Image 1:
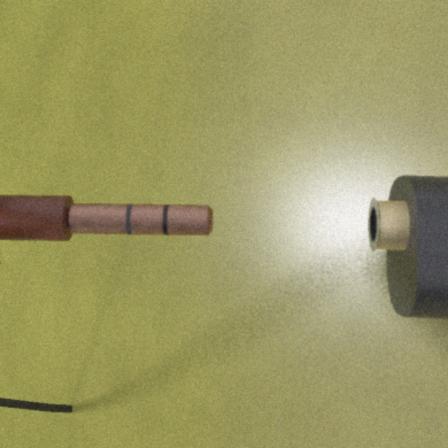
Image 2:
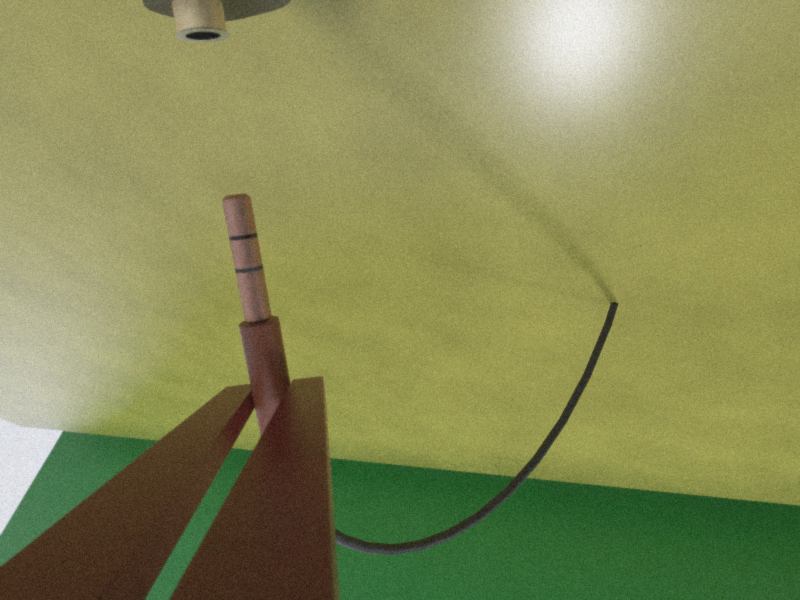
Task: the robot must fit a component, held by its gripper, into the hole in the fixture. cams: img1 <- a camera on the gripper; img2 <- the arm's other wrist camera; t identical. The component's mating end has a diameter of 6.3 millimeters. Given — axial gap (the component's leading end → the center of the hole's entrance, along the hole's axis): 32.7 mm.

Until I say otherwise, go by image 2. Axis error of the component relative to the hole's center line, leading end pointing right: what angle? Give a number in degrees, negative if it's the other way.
-0.6
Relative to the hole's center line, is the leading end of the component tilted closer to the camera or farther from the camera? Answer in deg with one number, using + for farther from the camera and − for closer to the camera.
1.4
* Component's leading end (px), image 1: (212, 220)
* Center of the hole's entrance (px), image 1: (373, 224)
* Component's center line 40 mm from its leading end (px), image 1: (21, 217)
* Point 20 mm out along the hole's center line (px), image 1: (274, 220)
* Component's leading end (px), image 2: (235, 194)
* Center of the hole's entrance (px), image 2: (203, 35)
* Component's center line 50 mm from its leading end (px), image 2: (273, 398)
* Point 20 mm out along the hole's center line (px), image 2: (220, 135)
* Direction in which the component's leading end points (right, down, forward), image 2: [-0.11, -0.96, -0.24]
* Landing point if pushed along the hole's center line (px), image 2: (207, 36)
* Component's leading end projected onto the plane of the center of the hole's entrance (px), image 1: (372, 226)
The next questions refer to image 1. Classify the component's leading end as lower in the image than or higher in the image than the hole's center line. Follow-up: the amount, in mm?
Lower, 0.4 mm
